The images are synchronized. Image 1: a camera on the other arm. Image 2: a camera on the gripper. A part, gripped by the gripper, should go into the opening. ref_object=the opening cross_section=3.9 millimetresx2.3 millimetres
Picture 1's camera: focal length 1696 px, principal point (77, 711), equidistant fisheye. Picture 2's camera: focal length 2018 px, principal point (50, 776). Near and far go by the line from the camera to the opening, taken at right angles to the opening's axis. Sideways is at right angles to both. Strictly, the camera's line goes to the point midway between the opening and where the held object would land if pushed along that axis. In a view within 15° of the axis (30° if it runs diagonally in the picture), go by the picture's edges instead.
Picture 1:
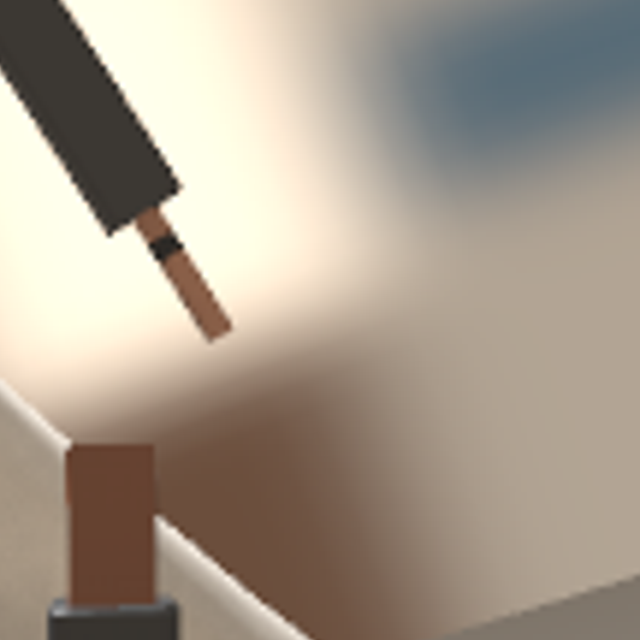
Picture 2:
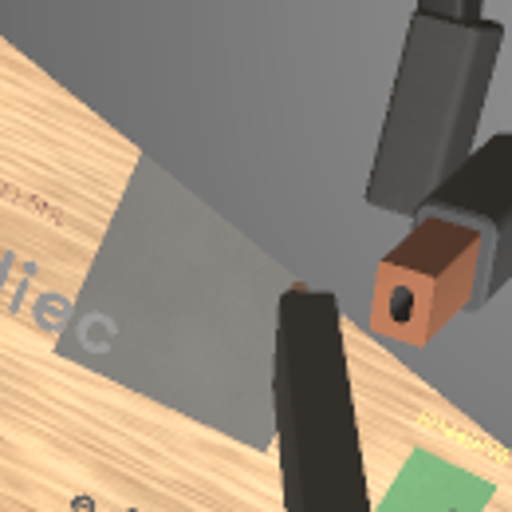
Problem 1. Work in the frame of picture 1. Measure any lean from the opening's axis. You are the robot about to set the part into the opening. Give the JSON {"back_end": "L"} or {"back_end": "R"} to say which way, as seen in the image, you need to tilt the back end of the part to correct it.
{"back_end": "R"}
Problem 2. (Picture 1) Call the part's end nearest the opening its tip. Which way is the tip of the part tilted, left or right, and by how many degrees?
Right, 30.4 degrees
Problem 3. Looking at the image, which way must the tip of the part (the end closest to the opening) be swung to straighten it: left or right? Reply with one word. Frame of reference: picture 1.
left
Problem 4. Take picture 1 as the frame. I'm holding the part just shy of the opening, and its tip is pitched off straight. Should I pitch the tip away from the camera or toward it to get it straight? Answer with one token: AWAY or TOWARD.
TOWARD
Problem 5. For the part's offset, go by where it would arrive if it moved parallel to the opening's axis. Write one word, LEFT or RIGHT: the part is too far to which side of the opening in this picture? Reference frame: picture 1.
RIGHT
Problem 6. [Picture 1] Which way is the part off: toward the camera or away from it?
Toward the camera, 1.4 mm.
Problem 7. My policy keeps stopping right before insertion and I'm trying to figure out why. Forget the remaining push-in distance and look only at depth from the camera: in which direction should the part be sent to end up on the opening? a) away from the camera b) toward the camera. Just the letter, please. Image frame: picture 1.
a
